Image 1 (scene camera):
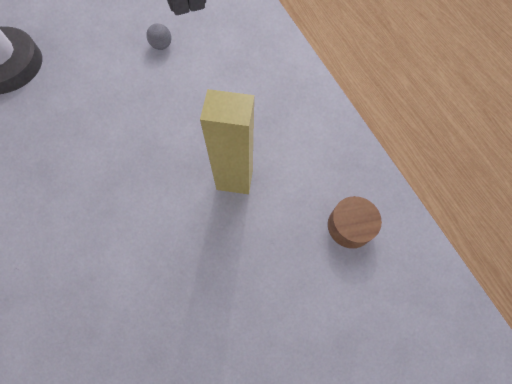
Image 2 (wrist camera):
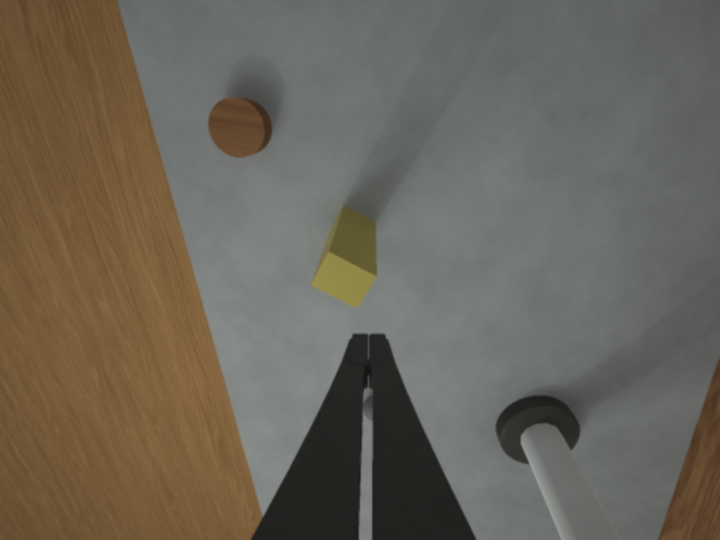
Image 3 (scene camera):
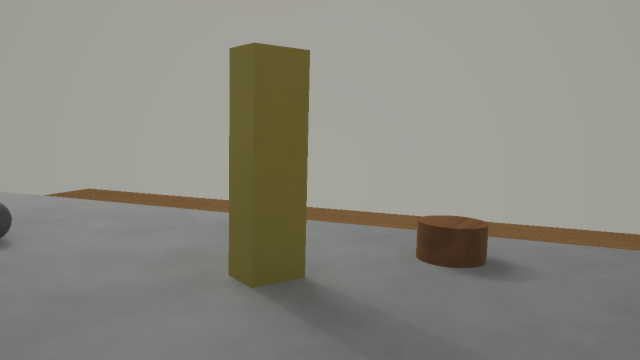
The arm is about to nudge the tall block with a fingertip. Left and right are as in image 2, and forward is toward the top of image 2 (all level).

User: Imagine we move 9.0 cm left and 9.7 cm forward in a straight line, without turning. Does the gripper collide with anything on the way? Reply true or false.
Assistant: false
